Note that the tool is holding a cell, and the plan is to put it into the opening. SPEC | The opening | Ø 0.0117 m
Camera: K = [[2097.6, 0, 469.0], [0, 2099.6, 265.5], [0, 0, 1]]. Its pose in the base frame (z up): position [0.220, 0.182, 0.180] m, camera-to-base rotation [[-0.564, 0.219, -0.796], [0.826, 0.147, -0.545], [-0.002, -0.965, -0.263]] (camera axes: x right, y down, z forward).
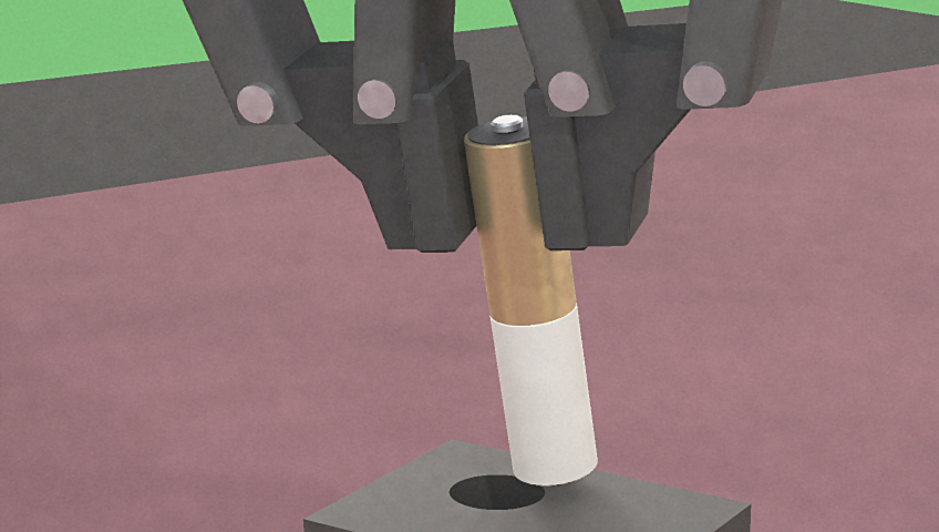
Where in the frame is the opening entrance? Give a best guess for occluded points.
(497, 492)
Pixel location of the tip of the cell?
(555, 467)
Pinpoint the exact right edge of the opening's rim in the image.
(545, 492)
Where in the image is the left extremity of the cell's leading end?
(515, 472)
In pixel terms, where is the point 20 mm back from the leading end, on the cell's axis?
(534, 319)
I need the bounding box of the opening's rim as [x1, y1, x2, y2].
[449, 474, 544, 509]
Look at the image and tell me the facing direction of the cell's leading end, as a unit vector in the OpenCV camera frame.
[0.14, 0.92, 0.36]
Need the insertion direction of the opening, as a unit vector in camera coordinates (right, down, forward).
[0.00, 0.96, 0.26]
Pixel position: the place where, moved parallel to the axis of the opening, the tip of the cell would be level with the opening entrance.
(555, 480)
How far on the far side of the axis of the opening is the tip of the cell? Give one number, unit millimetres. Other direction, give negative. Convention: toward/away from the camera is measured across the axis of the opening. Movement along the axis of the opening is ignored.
4.1
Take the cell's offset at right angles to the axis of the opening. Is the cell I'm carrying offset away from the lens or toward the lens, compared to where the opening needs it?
It's offset away from the lens.
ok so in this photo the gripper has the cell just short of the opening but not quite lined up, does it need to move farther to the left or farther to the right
farther to the left
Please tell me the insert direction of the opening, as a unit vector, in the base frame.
[0.00, 0.00, -1.00]
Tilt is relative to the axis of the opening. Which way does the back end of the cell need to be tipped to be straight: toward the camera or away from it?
The back end needs to be tipped away from the camera.
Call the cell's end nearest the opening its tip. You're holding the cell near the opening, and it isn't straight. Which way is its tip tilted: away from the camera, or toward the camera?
away
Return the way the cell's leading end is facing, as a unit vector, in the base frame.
[-0.16, 0.06, -0.99]
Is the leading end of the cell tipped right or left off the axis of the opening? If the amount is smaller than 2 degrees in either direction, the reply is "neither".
Right
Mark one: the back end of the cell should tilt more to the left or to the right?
right
